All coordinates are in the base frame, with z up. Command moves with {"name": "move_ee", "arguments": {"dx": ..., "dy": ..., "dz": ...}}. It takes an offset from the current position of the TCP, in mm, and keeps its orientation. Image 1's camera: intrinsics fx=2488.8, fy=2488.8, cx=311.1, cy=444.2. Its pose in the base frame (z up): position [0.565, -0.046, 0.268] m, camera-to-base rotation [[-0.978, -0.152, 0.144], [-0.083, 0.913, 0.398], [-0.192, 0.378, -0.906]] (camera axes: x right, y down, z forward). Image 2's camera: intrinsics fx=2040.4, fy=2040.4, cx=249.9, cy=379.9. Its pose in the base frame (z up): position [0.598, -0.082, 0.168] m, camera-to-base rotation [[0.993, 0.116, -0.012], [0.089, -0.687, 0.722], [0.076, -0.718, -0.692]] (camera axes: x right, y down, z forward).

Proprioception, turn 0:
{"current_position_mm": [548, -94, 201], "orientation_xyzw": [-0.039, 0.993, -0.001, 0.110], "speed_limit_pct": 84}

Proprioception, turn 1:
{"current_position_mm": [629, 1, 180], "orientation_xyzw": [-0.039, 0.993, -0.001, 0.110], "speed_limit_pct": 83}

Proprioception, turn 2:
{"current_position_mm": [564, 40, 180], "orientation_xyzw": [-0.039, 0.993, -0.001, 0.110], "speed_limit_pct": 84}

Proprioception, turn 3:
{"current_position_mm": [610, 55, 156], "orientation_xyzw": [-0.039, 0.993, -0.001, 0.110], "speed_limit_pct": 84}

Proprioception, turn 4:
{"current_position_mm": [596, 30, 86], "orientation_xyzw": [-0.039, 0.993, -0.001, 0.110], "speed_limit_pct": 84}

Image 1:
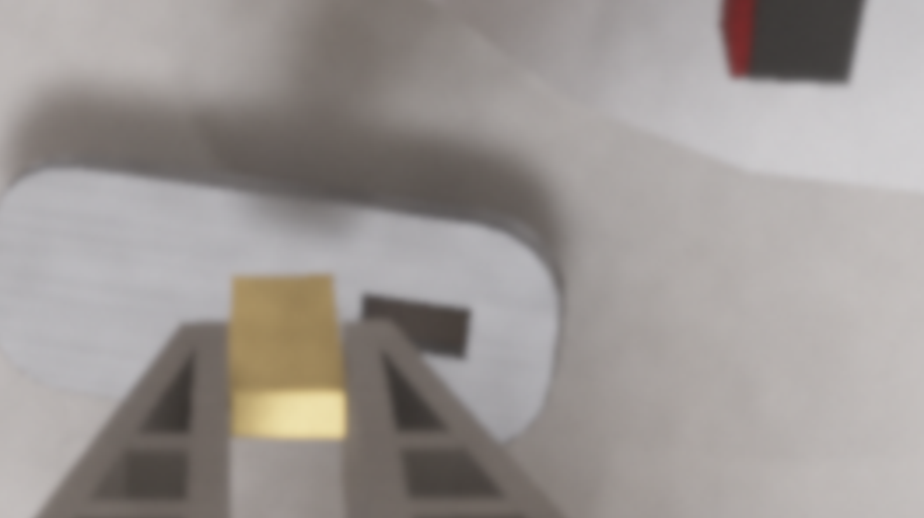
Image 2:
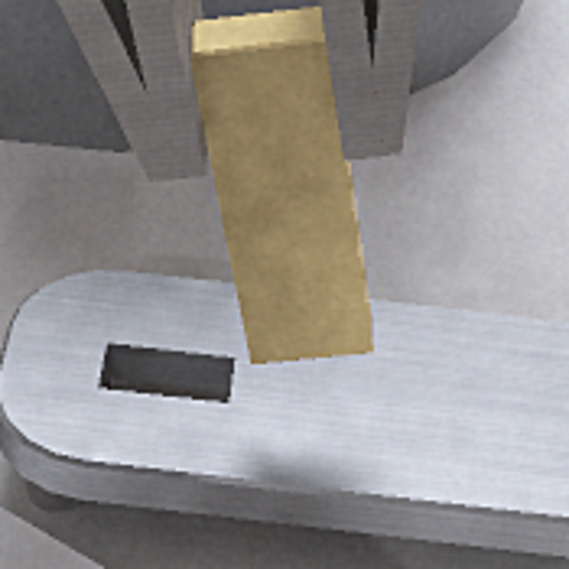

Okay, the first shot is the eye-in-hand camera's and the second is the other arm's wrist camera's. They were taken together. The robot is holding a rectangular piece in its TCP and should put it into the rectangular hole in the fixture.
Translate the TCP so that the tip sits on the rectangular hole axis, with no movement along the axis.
{"name": "move_ee", "arguments": {"dx": -11, "dy": 5, "dz": 0}}

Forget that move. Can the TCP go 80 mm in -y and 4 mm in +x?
{"name": "move_ee", "arguments": {"dx": 4, "dy": -80, "dz": 0}}

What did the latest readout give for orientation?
[-0.039, 0.993, -0.001, 0.110]
